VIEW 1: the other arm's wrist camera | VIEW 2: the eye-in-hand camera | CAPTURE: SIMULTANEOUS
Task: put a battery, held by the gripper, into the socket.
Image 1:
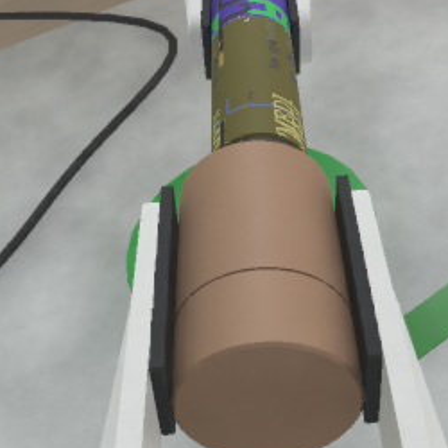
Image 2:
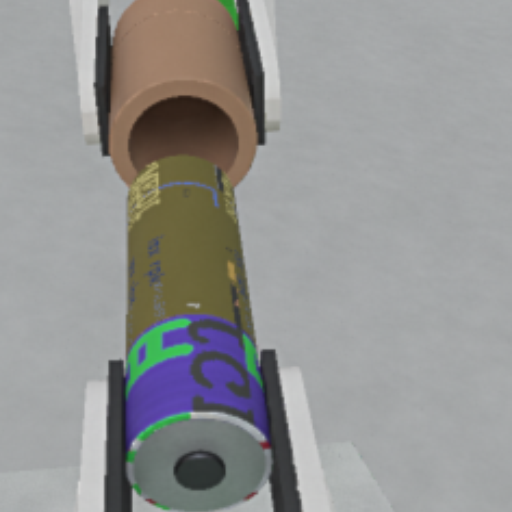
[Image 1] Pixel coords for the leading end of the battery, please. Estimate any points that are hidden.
(260, 172)

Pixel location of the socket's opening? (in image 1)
(255, 199)

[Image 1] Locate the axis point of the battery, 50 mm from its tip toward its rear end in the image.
(251, 47)

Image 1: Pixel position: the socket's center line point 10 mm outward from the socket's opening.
(253, 166)

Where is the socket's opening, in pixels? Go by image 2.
(183, 145)

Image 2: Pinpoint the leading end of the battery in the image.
(180, 201)

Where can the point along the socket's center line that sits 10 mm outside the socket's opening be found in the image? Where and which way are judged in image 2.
(185, 171)

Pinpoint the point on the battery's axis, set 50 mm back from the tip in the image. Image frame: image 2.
(192, 373)

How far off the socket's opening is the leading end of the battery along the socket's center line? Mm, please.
13.5 mm

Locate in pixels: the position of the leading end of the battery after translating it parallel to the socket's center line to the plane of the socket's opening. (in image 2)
(178, 165)

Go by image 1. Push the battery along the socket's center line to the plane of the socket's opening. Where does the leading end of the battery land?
(263, 215)

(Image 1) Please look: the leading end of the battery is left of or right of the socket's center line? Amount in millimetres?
Right, 1.3 mm

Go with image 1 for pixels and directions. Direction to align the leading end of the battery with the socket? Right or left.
Left

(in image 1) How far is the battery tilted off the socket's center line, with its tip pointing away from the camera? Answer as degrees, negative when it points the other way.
0

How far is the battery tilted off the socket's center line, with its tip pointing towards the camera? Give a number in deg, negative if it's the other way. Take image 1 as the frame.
0

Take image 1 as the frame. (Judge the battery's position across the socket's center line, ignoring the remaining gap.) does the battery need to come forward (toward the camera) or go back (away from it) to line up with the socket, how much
forward, 4.6 mm

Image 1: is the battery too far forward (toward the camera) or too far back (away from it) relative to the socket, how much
too far back, 4.6 mm

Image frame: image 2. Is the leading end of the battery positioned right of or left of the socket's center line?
Left

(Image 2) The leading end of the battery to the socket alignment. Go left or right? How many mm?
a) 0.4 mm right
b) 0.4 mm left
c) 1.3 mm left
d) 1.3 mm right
d
